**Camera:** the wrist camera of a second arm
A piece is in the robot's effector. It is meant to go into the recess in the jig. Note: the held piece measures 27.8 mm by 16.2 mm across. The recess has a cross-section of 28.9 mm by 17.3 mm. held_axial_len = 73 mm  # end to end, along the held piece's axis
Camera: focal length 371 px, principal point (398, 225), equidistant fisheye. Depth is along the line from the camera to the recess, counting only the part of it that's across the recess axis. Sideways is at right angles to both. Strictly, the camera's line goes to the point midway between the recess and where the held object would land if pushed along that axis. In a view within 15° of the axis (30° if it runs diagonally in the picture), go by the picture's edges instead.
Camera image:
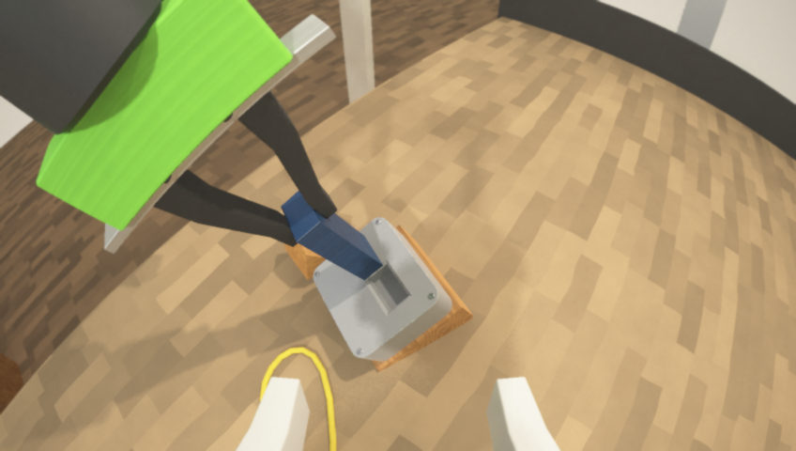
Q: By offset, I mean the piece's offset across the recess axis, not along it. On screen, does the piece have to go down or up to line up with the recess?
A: Down
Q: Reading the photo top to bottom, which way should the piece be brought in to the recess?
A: Toward the bottom
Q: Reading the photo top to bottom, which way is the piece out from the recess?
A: Toward the top
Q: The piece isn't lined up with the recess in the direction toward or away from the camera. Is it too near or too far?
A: Too far
